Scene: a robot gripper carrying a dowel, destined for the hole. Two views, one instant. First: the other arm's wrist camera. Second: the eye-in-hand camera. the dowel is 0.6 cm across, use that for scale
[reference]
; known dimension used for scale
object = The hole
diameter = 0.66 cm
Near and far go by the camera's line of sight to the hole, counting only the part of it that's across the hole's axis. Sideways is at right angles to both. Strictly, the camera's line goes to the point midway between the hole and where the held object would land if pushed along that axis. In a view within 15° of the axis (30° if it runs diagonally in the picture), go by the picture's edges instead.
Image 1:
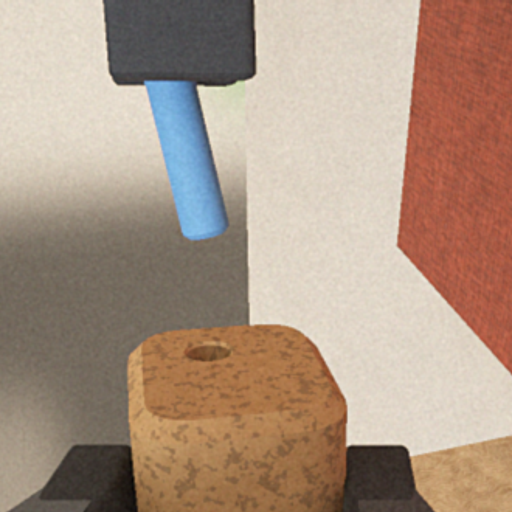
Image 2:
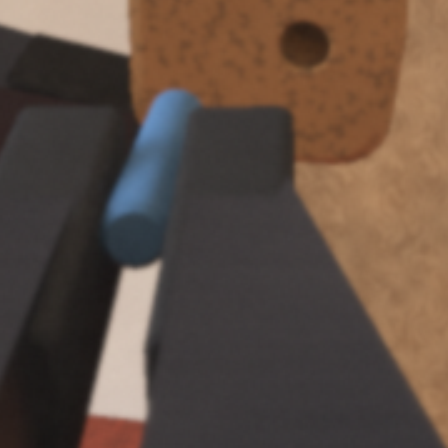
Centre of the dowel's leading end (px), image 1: (207, 235)
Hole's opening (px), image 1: (208, 350)
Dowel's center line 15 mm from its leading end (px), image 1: (178, 114)
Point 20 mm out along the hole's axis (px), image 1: (202, 221)
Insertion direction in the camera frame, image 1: [-0.02, 0.91, 0.42]
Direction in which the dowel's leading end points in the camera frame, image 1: [0.19, 0.93, 0.33]
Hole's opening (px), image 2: (304, 46)
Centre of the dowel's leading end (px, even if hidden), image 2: (177, 114)
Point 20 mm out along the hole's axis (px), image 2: (278, 117)
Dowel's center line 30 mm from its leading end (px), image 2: (144, 208)
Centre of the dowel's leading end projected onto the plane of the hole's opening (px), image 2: (217, 40)
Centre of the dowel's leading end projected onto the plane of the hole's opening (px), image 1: (215, 383)
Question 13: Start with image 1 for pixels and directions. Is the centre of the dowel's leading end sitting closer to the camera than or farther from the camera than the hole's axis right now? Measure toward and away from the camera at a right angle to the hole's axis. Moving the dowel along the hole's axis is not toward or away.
Closer
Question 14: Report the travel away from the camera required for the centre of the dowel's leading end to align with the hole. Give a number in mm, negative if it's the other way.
11.1
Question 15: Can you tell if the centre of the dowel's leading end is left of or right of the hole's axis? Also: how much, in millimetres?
Right, 0.6 mm
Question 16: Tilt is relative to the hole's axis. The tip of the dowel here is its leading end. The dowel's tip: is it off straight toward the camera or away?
Toward, by 7°.
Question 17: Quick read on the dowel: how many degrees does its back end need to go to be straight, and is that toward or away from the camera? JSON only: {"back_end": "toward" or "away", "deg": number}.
{"back_end": "toward", "deg": 7}
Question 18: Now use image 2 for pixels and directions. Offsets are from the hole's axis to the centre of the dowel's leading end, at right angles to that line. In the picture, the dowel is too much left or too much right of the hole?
Too much left
